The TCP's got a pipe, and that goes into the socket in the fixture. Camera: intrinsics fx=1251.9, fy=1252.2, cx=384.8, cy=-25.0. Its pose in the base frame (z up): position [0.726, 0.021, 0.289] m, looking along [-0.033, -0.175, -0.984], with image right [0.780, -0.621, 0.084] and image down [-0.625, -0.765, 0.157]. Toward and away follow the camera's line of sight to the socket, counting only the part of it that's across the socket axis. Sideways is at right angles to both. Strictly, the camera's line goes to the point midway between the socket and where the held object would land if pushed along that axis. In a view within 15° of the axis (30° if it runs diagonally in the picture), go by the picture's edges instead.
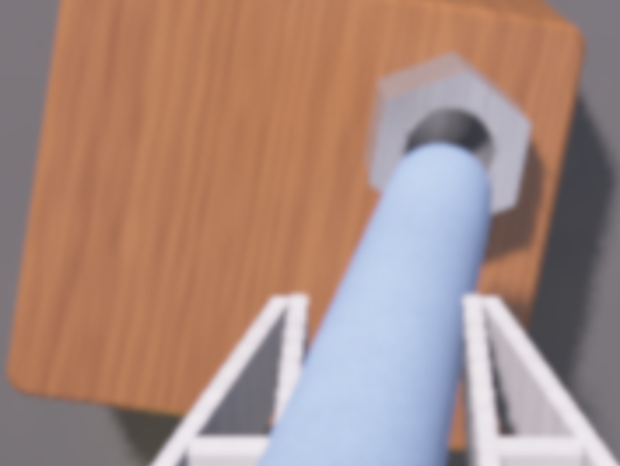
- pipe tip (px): (440, 196)
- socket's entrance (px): (450, 153)
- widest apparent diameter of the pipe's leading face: 105 px
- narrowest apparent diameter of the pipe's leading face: 99 px
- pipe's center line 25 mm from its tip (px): (419, 260)
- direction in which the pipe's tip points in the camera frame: [0.14, -0.13, 0.98]
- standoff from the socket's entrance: 29 mm
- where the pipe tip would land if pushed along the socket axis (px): (417, 136)
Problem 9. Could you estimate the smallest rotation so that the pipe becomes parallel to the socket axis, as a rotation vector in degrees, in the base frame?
[9, 9, 0]
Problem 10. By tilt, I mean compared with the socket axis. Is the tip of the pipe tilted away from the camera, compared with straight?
Yes
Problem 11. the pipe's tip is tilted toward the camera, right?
no
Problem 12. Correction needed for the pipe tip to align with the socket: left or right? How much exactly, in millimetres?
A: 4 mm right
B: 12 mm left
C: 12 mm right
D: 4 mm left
A
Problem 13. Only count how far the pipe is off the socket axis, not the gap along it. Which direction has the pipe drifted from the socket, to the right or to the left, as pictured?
It has drifted to the left.
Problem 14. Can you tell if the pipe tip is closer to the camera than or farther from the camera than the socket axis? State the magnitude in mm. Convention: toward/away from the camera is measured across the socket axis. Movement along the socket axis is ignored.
5 mm closer
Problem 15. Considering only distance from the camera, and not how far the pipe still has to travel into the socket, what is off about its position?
It is too close to the camera
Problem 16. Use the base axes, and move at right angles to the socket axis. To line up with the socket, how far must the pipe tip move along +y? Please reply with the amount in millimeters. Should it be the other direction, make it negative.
-6
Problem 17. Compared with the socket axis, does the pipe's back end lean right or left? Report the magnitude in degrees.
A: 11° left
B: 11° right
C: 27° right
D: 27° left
A
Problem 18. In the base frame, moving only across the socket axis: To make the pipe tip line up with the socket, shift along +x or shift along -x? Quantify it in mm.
2 mm +x
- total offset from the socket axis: 6 mm
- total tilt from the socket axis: 13°
